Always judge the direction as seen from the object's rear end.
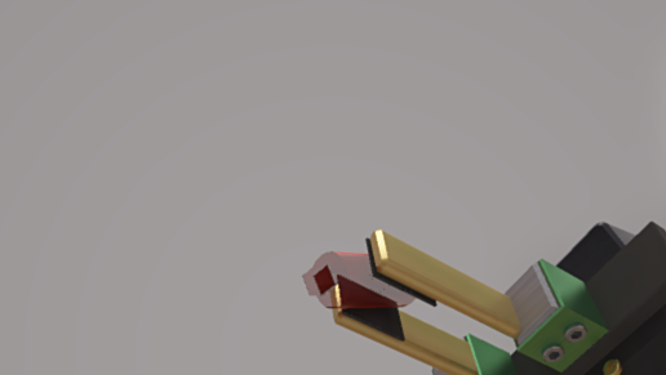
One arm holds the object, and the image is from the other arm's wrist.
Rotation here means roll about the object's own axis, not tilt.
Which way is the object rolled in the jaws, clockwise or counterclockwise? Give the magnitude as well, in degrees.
14.2 degrees counterclockwise

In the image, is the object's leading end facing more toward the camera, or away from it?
toward
